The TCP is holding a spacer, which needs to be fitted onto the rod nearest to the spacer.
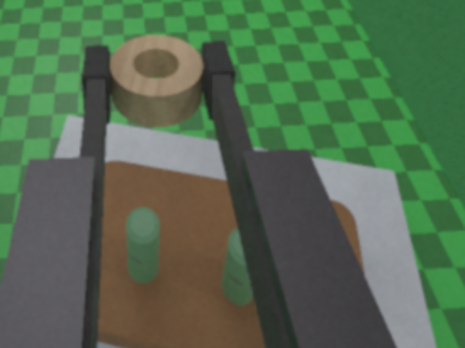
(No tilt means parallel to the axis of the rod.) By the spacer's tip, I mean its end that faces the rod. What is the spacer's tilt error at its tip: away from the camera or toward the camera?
The tip is off by 12° toward the camera.
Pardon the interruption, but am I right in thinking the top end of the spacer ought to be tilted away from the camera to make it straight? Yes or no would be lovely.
No
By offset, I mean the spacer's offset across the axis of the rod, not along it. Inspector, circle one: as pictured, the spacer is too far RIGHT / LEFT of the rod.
Right
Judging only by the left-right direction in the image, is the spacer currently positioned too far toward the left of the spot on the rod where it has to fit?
No
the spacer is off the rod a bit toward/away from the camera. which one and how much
toward, 1.8 mm
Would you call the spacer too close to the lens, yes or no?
Yes
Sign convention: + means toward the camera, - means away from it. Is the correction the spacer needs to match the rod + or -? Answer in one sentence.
The correction is -.
